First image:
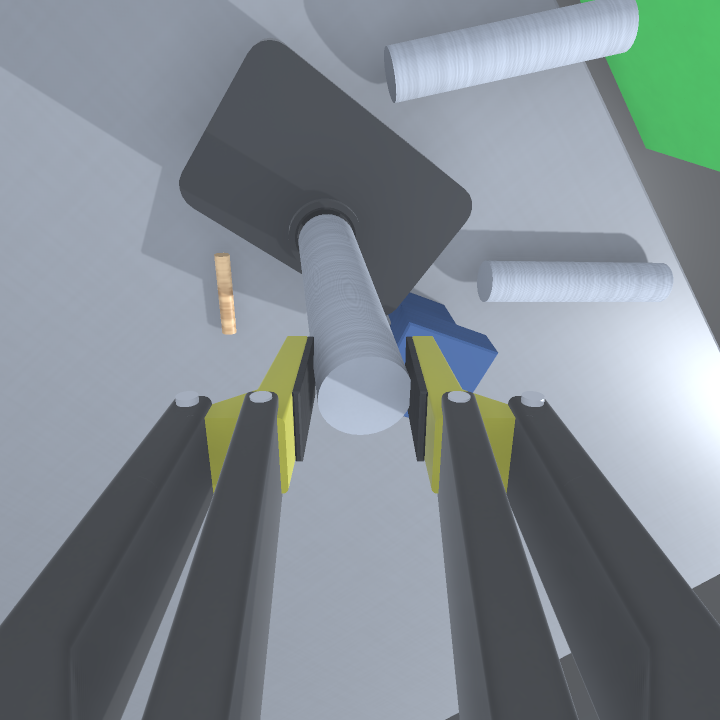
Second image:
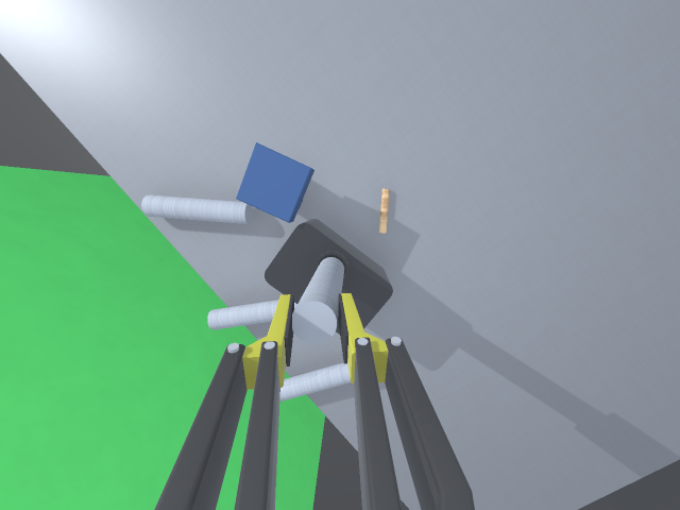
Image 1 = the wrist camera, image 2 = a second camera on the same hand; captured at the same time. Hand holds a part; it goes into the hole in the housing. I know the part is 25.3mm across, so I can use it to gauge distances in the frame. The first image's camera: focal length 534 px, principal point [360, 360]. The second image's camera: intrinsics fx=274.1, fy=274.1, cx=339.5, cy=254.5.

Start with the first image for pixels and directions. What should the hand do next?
It's lined up and straight, so push it straight in.
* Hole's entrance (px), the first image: [325, 237]
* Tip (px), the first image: [326, 242]
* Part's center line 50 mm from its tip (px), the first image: [338, 288]
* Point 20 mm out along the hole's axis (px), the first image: [329, 253]
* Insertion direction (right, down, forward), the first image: [-0.14, -0.52, 0.84]
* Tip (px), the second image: [331, 269]
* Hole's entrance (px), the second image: [331, 268]
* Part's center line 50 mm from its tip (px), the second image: [326, 285]
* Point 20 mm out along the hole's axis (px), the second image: [330, 273]
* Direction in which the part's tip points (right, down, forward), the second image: [0.05, -0.19, 0.98]
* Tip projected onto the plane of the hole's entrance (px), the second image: [331, 268]
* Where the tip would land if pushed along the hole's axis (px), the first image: [325, 237]
